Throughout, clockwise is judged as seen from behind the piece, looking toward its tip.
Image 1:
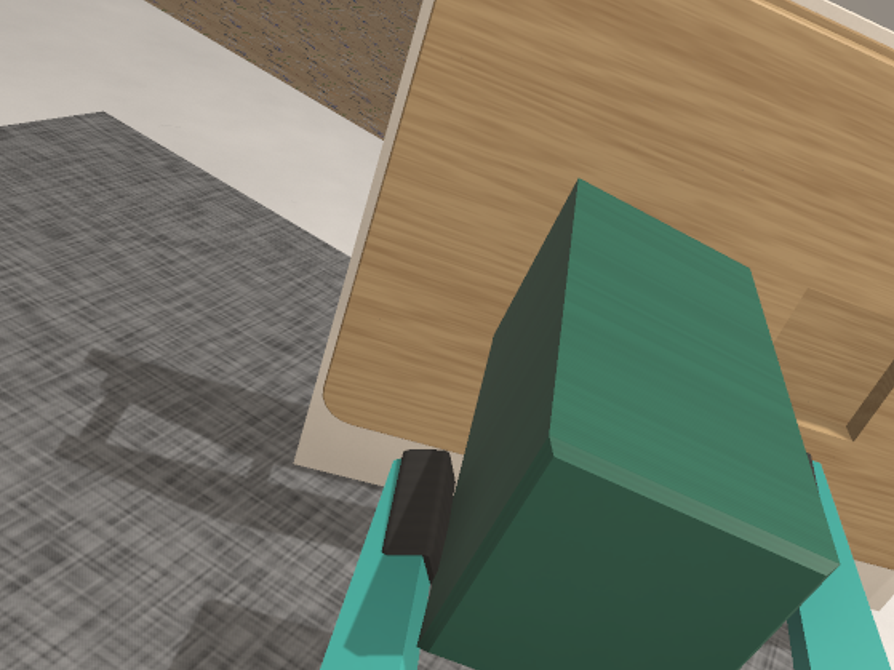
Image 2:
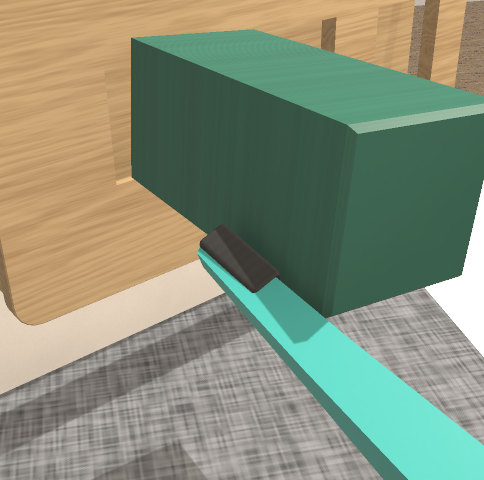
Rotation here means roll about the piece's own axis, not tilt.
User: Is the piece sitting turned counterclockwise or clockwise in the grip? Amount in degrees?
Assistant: 28° clockwise
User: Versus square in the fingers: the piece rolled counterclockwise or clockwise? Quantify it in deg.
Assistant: 28° clockwise
